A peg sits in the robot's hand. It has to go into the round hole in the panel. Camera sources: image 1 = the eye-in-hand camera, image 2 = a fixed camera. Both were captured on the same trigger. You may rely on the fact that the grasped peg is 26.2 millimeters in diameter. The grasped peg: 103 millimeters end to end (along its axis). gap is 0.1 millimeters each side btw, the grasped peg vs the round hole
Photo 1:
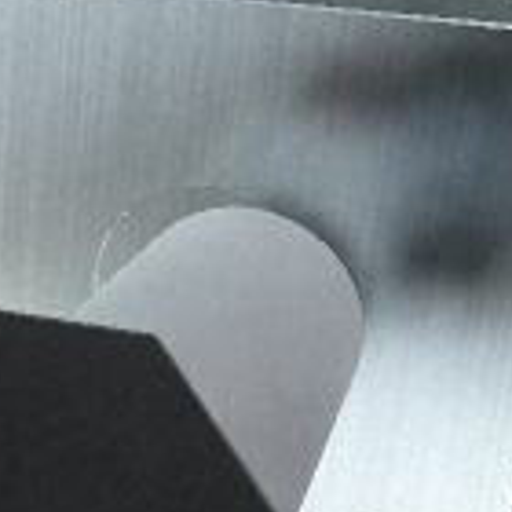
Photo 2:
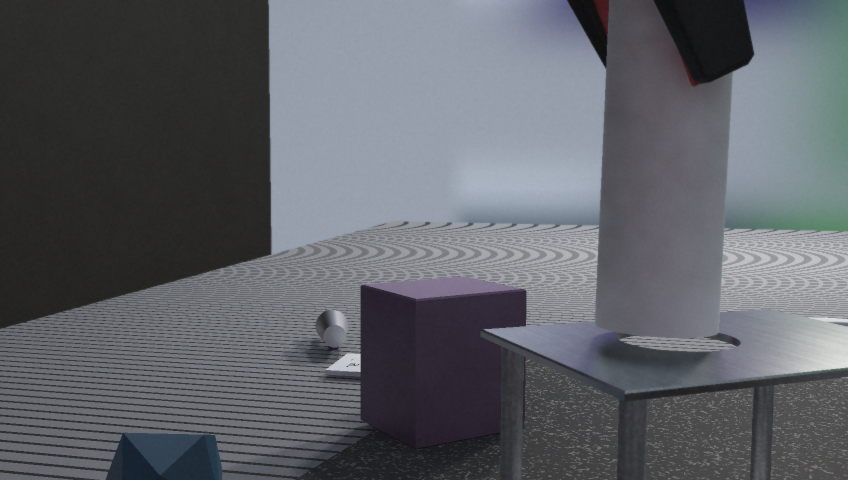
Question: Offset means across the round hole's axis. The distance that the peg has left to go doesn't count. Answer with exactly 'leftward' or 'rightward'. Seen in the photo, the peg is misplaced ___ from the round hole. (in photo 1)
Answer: rightward
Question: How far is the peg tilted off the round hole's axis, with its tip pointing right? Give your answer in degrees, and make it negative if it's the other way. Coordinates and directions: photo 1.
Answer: 2
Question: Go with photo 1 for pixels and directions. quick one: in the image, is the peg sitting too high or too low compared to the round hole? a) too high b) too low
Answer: b
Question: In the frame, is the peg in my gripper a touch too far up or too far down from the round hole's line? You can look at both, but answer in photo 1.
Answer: down
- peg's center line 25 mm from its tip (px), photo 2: (661, 212)
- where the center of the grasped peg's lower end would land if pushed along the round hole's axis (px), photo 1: (246, 313)
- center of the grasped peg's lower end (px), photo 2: (655, 327)
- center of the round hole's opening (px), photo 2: (677, 338)
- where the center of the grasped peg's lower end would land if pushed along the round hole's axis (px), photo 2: (655, 339)
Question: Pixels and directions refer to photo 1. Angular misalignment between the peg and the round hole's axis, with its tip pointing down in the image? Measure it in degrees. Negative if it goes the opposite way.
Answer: -1
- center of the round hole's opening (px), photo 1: (202, 298)
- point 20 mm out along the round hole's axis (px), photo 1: (156, 360)
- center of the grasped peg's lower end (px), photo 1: (242, 321)
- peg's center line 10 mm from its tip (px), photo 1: (219, 353)
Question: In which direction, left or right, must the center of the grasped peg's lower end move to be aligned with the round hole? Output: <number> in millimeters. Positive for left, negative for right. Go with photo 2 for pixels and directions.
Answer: -4.6
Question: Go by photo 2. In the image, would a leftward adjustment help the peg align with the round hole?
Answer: No
